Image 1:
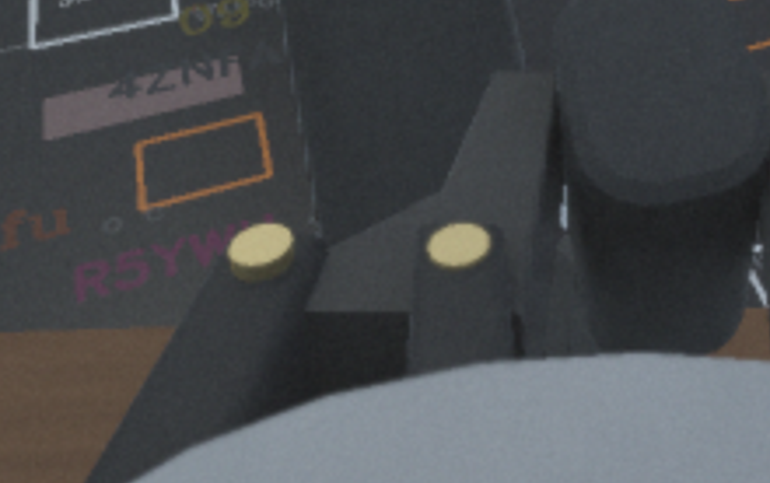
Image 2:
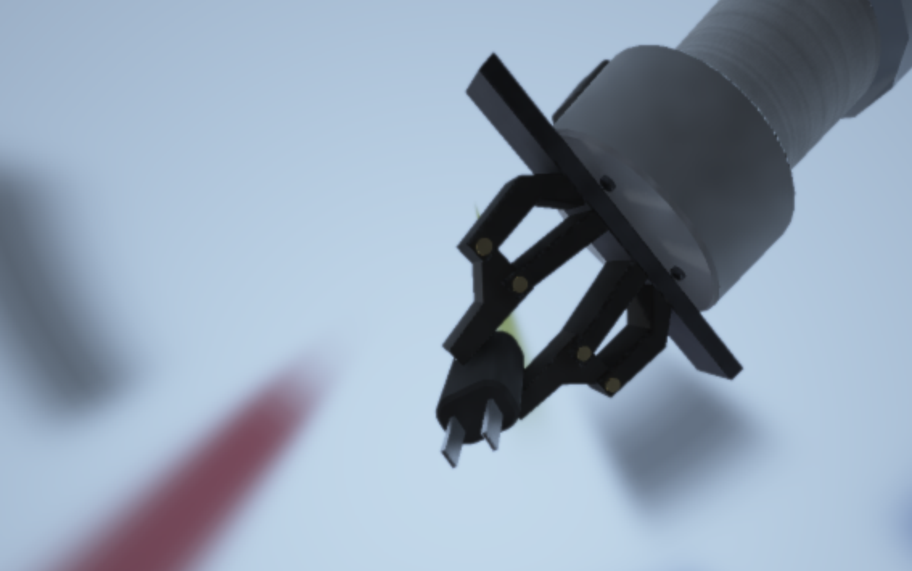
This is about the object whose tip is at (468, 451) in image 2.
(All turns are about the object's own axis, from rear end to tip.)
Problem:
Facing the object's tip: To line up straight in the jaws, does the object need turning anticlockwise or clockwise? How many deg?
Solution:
anticlockwise, 14°
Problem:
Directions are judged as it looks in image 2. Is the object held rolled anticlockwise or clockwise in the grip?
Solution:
clockwise
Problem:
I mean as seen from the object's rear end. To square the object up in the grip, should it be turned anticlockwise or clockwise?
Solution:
clockwise
